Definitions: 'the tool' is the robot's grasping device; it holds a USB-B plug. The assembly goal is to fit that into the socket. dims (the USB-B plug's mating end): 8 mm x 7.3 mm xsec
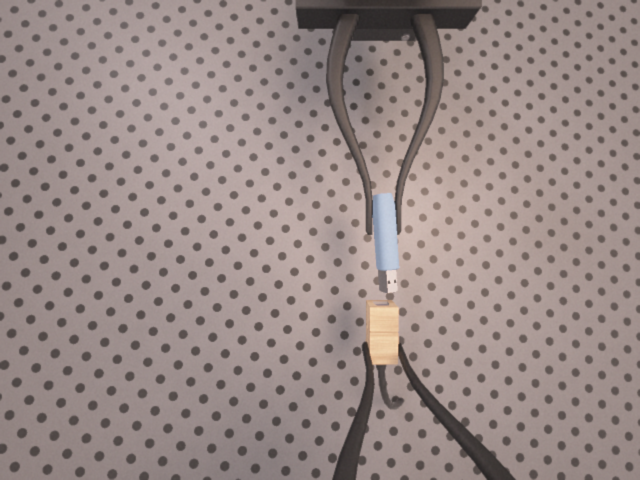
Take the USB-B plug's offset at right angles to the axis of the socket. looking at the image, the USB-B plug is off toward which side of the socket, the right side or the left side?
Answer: the right side
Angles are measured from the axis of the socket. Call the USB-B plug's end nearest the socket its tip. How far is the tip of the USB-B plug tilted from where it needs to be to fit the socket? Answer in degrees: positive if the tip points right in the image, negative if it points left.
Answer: +4°
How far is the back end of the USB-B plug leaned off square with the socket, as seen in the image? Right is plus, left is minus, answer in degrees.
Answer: -4°
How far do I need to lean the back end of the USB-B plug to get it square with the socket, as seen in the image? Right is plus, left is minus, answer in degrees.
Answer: 4°
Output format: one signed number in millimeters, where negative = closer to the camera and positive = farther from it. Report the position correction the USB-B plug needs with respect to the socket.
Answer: 4.7
